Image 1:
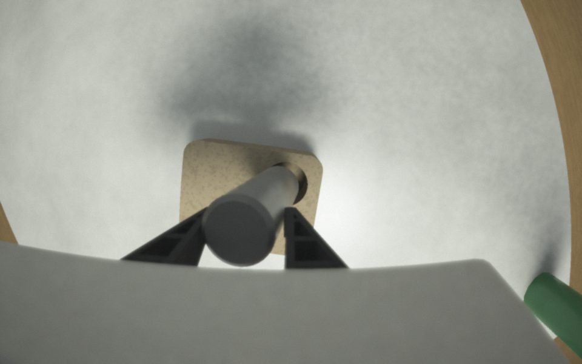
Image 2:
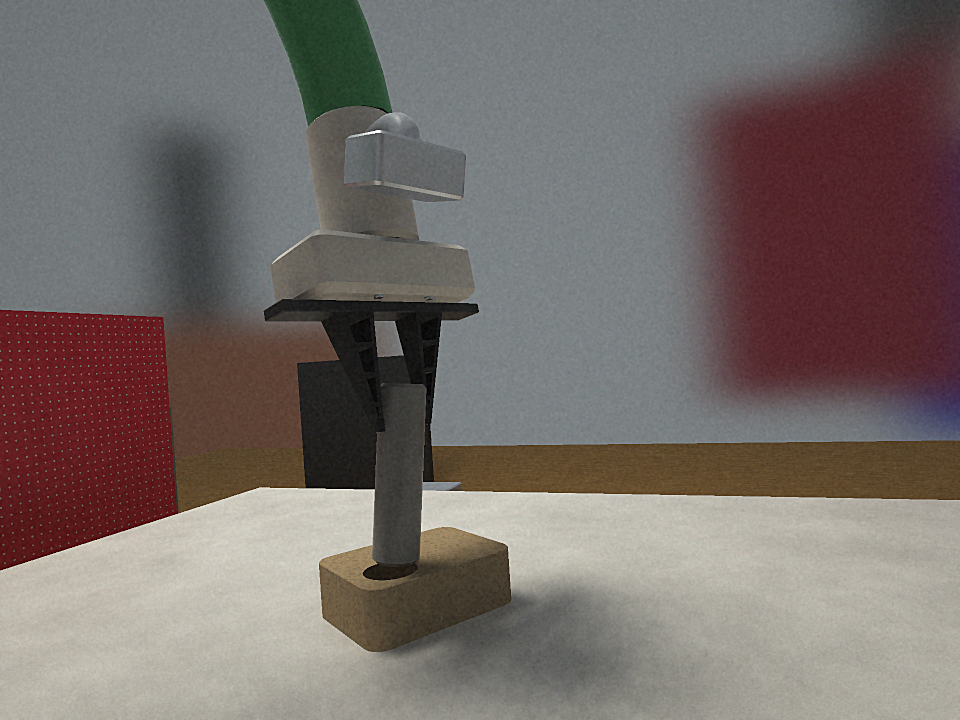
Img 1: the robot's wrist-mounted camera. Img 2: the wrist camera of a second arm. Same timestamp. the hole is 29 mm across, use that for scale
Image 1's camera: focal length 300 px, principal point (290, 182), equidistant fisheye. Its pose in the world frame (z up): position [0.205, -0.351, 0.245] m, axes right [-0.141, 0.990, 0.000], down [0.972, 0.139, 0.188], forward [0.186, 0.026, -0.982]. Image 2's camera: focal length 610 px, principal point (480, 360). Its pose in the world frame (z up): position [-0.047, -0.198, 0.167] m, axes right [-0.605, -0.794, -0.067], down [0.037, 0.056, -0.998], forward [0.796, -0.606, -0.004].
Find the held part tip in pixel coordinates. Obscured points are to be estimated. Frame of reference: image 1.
(278, 185)
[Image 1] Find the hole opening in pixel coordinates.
(285, 184)
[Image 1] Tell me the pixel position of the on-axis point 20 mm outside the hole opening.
(284, 191)
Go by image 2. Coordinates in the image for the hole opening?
(390, 570)
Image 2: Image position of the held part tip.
(395, 560)
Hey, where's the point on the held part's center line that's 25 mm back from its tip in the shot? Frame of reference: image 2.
(397, 513)
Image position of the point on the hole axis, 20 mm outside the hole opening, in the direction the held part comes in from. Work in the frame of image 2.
(387, 532)
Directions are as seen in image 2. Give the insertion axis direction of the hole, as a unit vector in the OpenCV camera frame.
[0.07, 1.00, 0.00]
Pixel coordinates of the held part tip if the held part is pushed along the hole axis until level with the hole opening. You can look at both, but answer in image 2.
(396, 567)
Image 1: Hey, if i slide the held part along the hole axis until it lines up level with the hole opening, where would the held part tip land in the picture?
(278, 184)
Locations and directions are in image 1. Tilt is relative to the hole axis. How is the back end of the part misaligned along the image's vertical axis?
Tilted up
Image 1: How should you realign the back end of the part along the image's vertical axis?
Tilt it down
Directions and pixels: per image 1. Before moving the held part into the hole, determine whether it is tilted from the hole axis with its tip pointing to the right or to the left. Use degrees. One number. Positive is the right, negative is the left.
6
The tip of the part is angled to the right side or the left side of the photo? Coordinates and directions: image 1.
It is angled to the right side.
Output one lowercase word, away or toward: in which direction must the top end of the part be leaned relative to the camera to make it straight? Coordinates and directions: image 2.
toward
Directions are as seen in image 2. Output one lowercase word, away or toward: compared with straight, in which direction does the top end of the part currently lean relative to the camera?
away
